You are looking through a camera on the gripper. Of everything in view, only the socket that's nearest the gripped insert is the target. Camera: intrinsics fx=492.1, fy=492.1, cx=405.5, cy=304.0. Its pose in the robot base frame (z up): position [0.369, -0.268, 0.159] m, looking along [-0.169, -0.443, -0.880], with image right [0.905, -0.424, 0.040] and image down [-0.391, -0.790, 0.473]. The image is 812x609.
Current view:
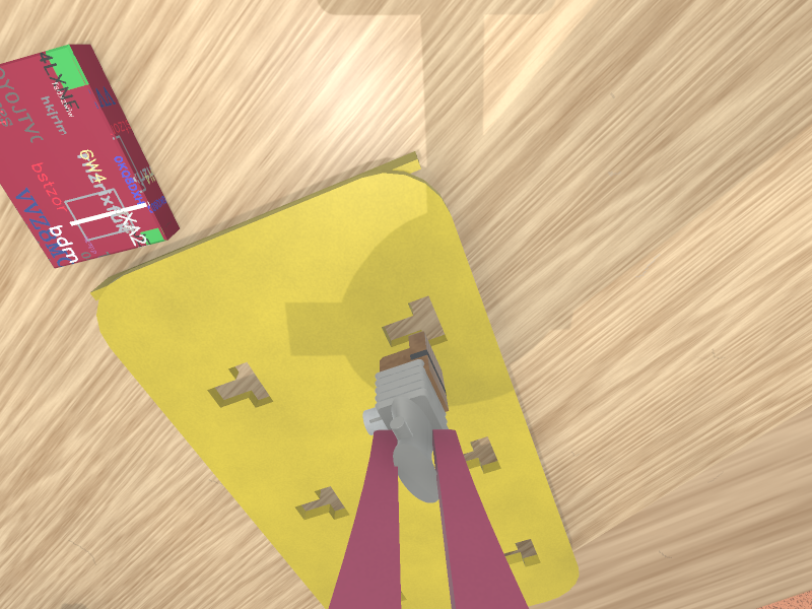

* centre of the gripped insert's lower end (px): (407, 356)
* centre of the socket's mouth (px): (412, 328)
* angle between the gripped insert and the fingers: 7°
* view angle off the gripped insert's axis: 38°
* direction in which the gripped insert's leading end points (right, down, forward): [-0.05, -0.53, 0.85]
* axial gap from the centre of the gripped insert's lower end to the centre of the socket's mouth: 14.1 mm
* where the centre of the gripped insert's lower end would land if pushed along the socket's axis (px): (406, 332)

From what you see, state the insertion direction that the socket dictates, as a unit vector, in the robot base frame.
[0.00, 0.00, -1.00]

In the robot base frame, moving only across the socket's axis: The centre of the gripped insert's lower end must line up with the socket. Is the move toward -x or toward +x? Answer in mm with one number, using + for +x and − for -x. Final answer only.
2.5

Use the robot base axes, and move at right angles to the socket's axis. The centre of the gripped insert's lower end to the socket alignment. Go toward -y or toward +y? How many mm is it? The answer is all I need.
0.6 mm +y

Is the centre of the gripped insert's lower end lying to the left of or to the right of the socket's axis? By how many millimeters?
2.1 mm left

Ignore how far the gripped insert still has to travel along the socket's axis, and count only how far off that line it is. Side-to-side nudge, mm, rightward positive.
2.1 mm

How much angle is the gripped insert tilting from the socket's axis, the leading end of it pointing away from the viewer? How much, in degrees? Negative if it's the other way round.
-4

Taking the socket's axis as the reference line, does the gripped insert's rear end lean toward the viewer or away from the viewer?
away

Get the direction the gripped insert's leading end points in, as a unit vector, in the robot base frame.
[0.02, 0.06, -1.00]

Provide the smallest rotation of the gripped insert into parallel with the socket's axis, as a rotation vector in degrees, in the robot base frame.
[-4, 1, 0]

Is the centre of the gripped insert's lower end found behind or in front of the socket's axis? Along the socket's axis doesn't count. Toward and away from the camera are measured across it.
behind

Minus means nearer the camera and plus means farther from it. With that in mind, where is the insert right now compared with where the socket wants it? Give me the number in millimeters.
+1.4 mm

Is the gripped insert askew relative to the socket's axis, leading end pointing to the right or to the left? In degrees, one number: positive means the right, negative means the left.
0
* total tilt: 4°
